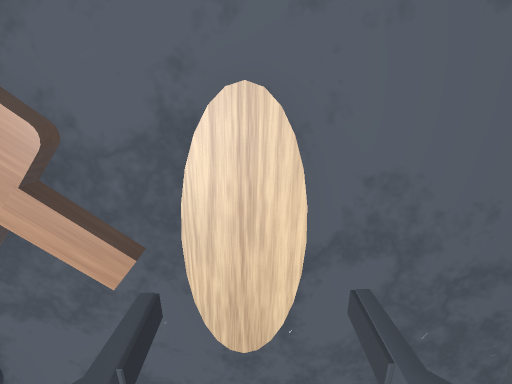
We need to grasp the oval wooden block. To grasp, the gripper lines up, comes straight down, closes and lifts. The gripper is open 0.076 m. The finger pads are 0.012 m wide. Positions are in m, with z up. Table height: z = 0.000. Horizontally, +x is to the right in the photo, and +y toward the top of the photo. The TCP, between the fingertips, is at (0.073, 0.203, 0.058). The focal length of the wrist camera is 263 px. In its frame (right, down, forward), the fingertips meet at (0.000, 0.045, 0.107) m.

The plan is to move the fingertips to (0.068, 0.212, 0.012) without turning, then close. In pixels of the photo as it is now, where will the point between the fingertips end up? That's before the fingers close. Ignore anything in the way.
(245, 231)

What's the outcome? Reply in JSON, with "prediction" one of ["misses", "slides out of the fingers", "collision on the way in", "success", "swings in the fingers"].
{"prediction": "success"}

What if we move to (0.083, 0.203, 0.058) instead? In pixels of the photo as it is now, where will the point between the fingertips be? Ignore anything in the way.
(279, 302)

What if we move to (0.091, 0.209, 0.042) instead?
(293, 267)

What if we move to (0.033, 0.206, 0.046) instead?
(165, 279)

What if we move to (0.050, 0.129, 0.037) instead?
(214, 381)
